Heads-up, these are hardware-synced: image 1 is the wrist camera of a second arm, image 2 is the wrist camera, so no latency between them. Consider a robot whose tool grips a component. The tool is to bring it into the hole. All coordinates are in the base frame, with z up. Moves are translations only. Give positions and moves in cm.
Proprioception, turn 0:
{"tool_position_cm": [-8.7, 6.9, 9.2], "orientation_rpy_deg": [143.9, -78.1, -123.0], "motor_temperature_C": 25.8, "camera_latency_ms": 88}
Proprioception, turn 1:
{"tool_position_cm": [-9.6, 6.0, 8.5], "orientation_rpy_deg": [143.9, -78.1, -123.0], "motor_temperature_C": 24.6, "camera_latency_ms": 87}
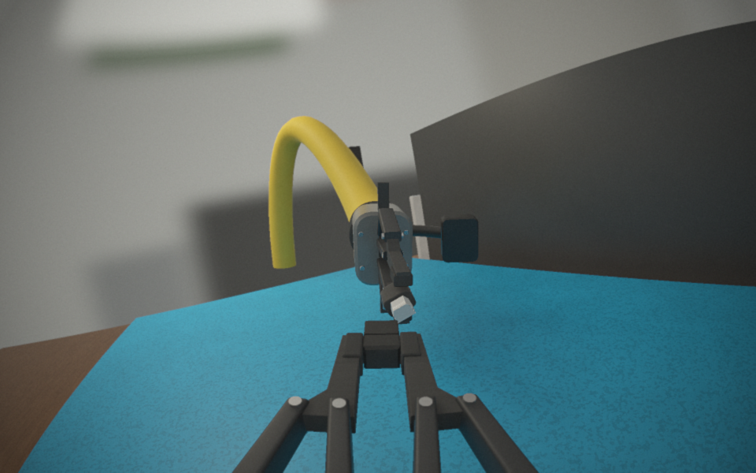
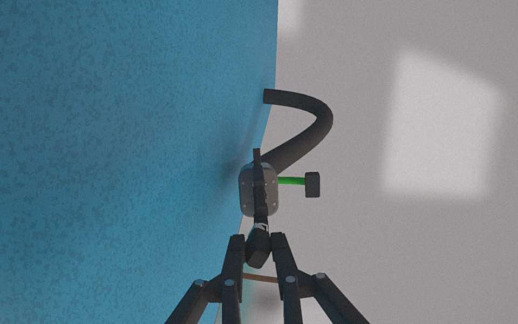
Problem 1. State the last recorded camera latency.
87 ms
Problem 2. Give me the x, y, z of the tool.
[-9.6, 6.0, 8.5]
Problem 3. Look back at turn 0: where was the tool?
[-8.7, 6.9, 9.2]
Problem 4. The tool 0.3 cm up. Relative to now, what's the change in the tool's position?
[0.0, 0.0, 0.3]
